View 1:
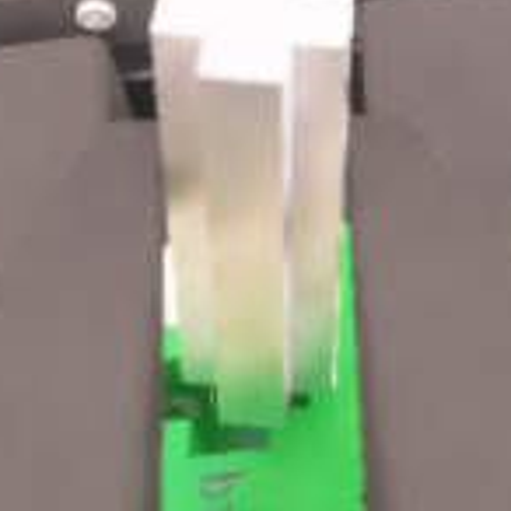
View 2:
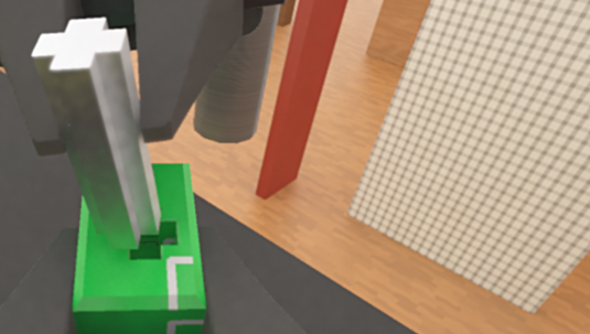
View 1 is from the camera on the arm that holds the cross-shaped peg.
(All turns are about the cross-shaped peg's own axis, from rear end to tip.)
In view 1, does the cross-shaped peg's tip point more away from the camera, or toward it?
away

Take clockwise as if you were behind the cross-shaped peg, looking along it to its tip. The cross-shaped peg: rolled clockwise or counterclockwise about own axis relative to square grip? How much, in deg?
8° clockwise

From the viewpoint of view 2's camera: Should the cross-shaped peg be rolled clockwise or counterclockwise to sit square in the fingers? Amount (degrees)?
8° counterclockwise
